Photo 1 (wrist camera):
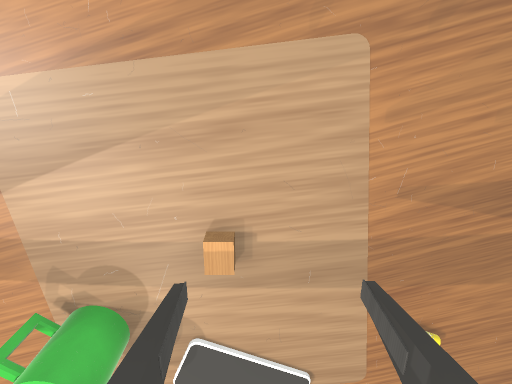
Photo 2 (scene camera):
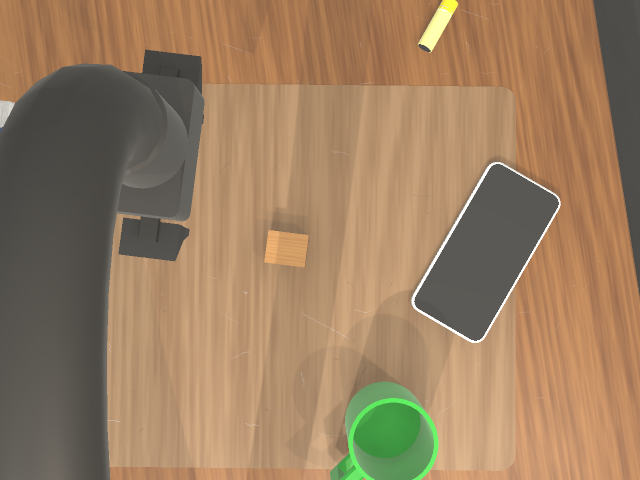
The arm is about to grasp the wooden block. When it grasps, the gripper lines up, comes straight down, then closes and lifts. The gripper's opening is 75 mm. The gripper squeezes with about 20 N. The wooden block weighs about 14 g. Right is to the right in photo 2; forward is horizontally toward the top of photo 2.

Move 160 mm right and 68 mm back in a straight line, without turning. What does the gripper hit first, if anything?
Nothing
